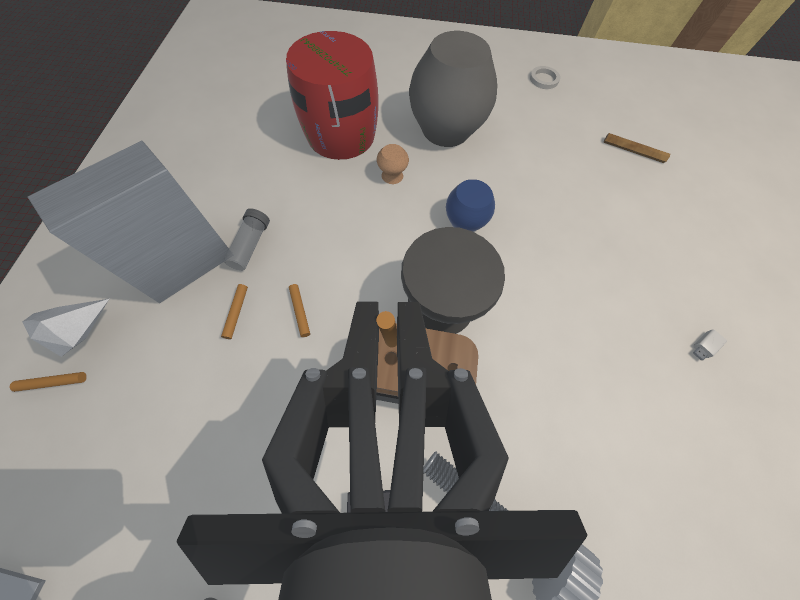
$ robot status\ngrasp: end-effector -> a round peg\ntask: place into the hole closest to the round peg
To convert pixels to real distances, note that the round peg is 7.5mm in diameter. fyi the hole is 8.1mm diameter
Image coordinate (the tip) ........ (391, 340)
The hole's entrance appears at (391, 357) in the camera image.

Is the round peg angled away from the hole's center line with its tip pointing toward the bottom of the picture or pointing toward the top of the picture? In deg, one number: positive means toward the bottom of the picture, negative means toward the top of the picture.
-5.8
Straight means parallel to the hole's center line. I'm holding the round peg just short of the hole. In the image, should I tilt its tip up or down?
Down
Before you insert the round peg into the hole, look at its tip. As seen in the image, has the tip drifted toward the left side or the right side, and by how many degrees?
The right side, 4.2 degrees
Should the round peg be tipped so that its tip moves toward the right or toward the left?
Its tip should move toward the left.
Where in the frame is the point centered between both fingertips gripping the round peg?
(388, 320)
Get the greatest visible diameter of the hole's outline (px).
13
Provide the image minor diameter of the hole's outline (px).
13
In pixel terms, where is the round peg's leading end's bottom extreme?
(391, 347)
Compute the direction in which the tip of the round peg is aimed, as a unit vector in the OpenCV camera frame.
[0.04, 0.31, 0.95]
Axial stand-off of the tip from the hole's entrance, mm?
Unclear from nearly end-on: roughly 24 to 47 mm. A side view would help.
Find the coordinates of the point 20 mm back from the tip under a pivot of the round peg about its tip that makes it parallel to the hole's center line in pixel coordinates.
(392, 328)
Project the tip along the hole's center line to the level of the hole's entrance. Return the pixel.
(391, 356)
